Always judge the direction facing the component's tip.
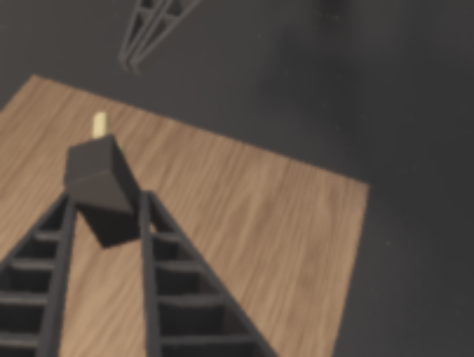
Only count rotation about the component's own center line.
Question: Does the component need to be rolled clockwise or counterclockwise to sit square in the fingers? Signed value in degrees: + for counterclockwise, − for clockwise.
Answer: +23
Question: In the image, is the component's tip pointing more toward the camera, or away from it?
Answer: Away
